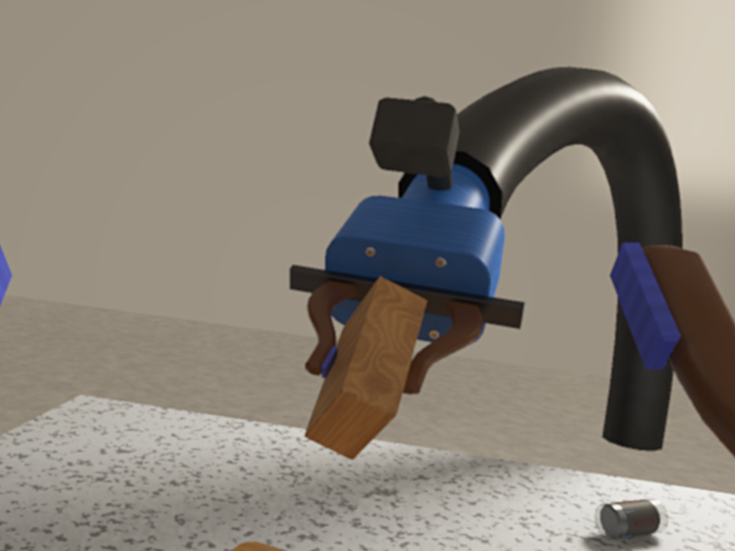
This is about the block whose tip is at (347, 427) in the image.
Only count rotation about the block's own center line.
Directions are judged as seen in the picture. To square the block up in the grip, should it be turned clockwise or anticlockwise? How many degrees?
Anticlockwise, 27°

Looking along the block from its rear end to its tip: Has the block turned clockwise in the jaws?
No

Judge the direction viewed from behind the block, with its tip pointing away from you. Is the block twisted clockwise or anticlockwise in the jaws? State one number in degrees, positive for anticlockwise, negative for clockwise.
27

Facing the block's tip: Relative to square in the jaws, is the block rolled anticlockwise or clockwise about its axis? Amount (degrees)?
Clockwise, 27°
